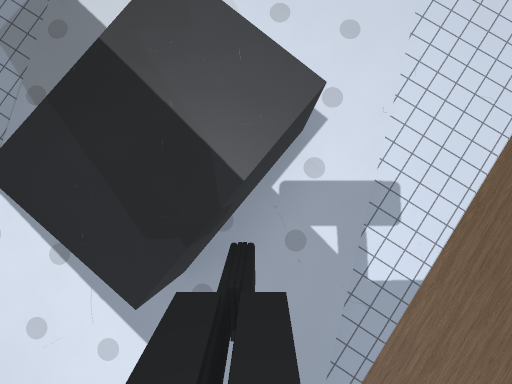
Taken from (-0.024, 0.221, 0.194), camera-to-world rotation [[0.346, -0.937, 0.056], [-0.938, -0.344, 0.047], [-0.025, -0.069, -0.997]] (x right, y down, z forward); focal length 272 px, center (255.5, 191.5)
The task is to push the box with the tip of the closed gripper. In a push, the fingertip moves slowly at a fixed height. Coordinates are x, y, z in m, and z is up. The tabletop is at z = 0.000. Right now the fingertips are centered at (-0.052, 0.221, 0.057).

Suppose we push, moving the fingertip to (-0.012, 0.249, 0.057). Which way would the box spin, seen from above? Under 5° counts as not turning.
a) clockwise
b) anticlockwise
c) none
b

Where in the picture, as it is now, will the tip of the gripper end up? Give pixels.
(218, 168)

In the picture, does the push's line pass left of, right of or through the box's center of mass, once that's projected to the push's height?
Right of it

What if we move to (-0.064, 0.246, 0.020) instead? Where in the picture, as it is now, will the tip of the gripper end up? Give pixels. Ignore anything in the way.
(204, 256)

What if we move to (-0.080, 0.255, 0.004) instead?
(188, 268)

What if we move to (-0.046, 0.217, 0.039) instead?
(255, 249)

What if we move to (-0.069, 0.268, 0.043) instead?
(155, 258)

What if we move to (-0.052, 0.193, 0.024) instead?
(289, 269)
